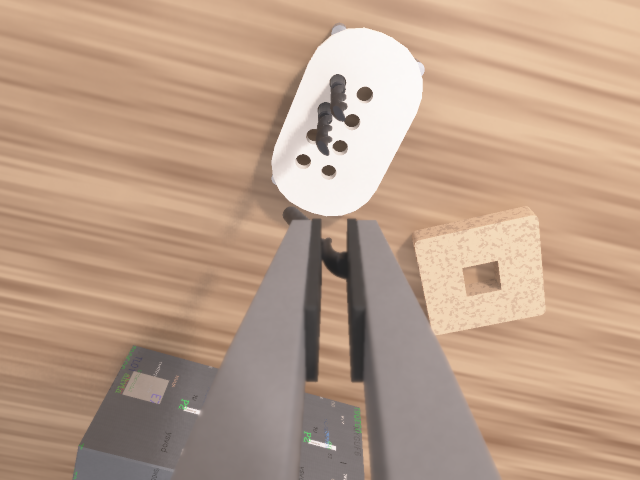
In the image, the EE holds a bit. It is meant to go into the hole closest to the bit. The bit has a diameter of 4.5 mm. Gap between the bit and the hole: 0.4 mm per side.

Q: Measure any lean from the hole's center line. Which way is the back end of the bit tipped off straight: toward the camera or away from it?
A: The back end is tipped toward the camera.
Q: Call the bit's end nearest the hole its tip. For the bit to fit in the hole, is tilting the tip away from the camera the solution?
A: No
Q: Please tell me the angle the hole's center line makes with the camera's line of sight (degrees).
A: 18.7
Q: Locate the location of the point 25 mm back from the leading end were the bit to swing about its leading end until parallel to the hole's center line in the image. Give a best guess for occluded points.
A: [282, 260]
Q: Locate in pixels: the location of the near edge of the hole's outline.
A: [304, 154]
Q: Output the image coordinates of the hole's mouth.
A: [303, 161]
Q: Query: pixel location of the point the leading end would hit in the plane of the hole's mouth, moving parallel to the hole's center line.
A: [299, 164]
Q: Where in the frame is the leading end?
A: [290, 214]
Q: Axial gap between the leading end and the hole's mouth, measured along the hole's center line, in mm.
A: 40.9 mm
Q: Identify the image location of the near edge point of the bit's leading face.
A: [291, 207]
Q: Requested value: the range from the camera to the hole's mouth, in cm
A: 17.3 cm
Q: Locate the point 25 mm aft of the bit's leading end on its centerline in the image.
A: [309, 233]
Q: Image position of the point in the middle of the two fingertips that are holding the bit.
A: [334, 248]
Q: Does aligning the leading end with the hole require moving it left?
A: No
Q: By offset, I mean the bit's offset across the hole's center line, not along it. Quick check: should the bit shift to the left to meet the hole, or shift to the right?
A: It should shift to the right.
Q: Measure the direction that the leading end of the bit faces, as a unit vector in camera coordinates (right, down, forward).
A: [-0.22, -0.21, 0.95]
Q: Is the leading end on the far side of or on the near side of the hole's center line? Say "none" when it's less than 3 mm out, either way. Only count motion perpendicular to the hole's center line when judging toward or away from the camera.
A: none
